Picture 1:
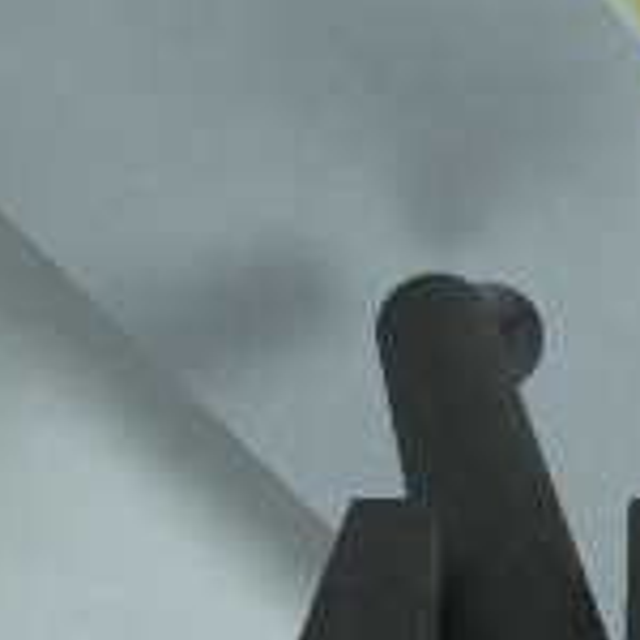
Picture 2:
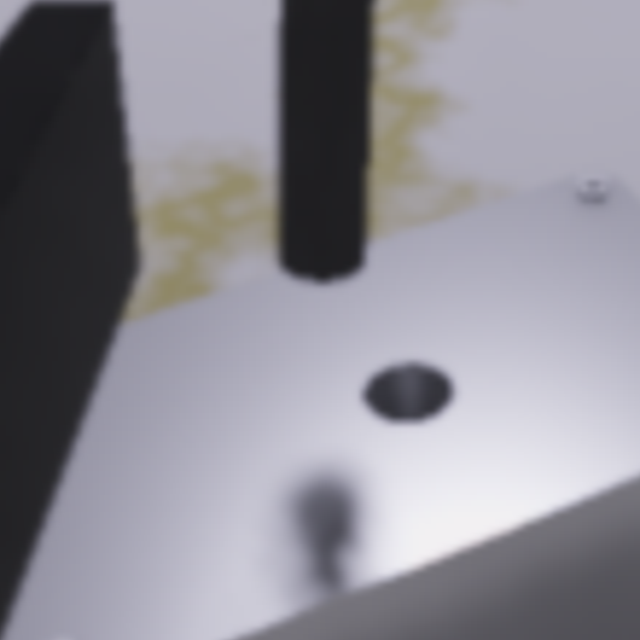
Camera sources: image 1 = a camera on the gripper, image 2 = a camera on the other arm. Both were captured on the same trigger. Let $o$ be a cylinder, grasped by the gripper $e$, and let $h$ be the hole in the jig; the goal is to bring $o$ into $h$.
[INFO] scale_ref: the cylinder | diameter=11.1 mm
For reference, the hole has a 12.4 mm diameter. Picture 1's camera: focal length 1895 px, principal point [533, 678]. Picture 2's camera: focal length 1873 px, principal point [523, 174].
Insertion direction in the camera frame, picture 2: [0.01, 0.81, 0.58]

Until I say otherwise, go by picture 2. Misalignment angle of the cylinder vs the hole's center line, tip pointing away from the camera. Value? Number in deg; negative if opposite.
-5

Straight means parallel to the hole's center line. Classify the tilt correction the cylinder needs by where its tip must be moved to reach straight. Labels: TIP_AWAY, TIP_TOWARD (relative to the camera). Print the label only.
TIP_AWAY
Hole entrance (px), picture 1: [486, 339]
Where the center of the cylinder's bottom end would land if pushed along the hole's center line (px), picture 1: [439, 260]
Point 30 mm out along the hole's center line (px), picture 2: [397, 209]
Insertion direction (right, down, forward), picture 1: [-0.03, -0.46, 0.89]

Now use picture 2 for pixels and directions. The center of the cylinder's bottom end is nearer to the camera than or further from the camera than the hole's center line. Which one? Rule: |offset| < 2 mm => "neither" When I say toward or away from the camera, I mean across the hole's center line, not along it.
neither

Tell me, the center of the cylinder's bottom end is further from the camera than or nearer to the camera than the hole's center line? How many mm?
1.6 mm nearer
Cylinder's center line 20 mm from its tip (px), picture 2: [325, 115]
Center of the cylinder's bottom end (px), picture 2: [322, 258]
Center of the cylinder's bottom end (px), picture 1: [435, 331]
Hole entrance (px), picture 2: [408, 392]
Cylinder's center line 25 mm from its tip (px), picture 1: [464, 438]
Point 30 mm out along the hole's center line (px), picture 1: [488, 437]
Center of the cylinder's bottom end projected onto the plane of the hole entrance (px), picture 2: [336, 407]

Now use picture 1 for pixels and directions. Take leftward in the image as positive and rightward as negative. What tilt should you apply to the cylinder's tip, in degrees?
-7°

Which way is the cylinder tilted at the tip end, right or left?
Left

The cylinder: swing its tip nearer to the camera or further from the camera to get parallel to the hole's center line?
Further

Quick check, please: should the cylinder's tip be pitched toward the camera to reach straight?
No

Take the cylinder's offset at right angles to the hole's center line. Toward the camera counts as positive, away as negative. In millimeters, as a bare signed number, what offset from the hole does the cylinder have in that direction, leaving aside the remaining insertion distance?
8.2

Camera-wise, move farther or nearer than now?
Farther
